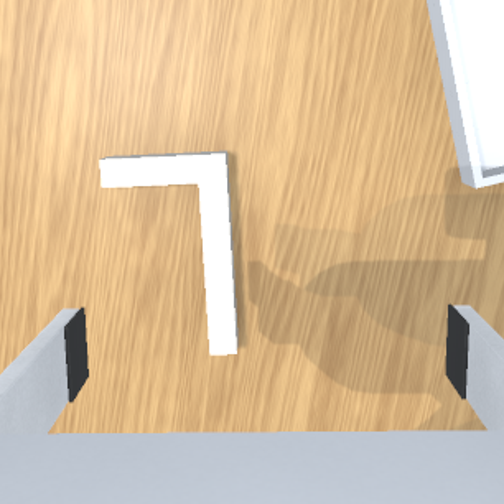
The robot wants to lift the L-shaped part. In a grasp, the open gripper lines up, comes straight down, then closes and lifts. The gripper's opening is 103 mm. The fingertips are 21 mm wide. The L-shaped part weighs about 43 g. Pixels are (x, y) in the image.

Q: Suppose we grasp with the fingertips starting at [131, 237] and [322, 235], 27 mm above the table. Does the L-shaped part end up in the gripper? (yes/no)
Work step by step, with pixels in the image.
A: Way in: clear.
Between the pads: nothing. They close 9 mm short of it.
Answer: no
